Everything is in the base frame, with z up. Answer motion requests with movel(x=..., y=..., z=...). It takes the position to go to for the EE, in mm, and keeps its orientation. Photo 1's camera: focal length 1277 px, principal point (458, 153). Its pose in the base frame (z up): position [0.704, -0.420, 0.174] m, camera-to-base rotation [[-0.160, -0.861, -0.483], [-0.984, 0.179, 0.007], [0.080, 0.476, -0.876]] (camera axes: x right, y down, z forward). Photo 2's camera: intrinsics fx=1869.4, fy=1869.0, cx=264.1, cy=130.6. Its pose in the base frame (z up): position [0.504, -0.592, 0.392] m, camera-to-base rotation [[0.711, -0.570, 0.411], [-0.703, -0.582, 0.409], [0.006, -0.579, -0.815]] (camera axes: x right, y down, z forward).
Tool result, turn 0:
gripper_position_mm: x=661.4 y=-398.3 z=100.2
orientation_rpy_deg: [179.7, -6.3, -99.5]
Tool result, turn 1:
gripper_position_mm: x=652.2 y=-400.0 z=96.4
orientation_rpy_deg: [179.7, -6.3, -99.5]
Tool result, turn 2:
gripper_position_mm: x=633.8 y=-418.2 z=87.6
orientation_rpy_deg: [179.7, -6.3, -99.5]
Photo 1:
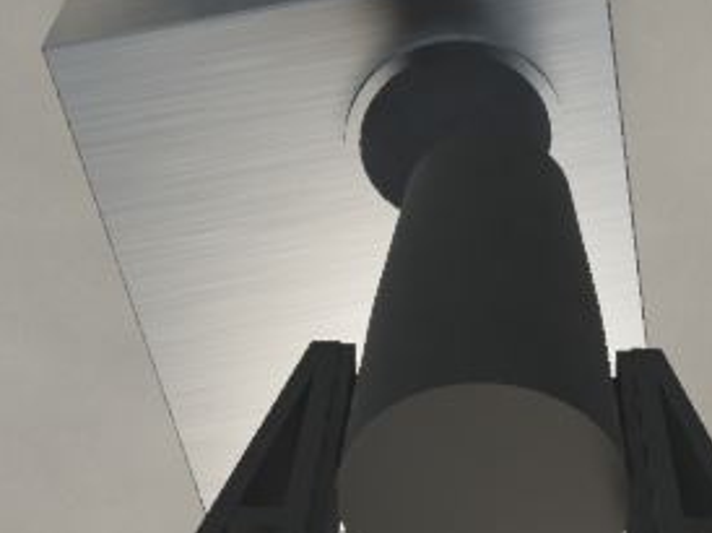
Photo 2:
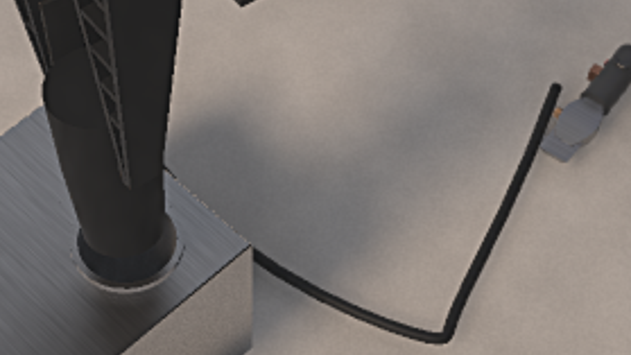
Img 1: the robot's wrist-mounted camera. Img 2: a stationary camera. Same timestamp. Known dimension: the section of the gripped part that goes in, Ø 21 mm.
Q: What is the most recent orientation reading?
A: [179.7, -6.3, -99.5]
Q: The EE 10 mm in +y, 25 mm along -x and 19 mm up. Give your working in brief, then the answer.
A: Now at x=633.8 y=-418.2 z=87.6
Move by x=-25.0 y=10.0 z=19.0
x: 633.8 - 25.0 = 608.8
y: -418.2 + 10.0 = -408.2
z: 87.6 + 19.0 = 106.6
Answer: movel(x=608.8, y=-408.2, z=106.6)
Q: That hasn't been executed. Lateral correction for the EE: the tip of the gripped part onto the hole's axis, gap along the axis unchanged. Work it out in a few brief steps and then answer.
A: Now at x=633.8 y=-418.2 z=87.6
Move by x=2.2 y=2.2 z=0.0
x: 633.8 + 2.2 = 636.0
y: -418.2 + 2.2 = -416.0
z: 87.6 + 0.0 = 87.6
Answer: movel(x=636.0, y=-416.0, z=87.6)
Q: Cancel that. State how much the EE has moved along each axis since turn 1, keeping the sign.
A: x=-18.4 y=-18.2 z=-8.8
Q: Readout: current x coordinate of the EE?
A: 633.8
